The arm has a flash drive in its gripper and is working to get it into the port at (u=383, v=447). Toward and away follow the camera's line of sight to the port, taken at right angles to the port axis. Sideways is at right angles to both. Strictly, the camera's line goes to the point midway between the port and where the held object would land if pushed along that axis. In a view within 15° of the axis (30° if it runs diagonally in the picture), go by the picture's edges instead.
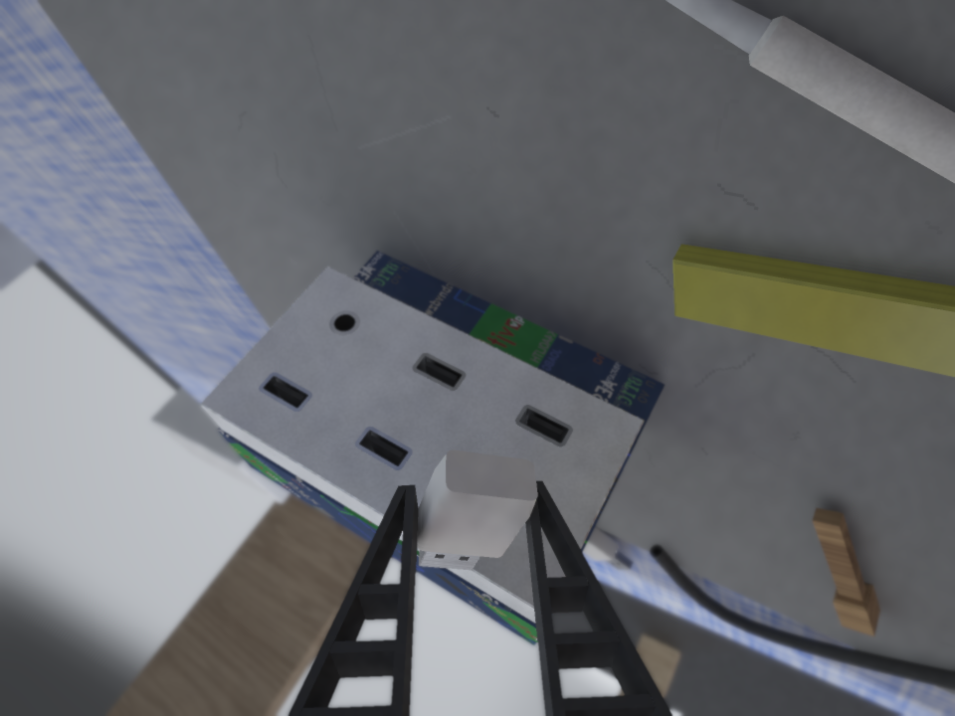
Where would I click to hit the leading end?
(445, 558)

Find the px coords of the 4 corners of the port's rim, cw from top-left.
(369, 429), (408, 451), (398, 467), (358, 444)

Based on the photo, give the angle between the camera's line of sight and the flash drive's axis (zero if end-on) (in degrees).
28°

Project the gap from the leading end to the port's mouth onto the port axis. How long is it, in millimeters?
6 mm

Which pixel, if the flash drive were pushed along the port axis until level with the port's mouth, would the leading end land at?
(447, 564)

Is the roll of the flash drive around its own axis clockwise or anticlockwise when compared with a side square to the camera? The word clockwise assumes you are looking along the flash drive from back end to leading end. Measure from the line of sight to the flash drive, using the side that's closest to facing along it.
anticlockwise

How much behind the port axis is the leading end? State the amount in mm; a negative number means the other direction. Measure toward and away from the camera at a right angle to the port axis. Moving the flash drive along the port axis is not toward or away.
-33

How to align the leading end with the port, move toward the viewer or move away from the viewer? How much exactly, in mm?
away, 33 mm

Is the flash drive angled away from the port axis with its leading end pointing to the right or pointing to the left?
left

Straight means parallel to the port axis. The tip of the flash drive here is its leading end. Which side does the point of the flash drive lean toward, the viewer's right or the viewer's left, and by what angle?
The viewer's left, 19°

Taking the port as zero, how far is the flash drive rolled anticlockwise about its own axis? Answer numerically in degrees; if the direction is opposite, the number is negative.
+31
